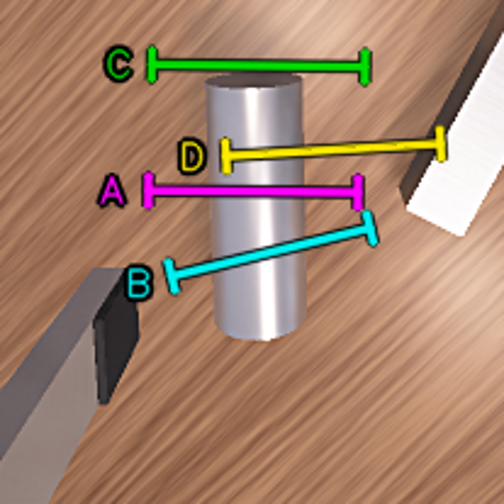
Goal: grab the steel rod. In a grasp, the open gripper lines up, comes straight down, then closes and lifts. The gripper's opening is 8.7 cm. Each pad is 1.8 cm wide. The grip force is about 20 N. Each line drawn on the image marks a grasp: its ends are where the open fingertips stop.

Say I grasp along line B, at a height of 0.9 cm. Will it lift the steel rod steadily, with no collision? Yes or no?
No
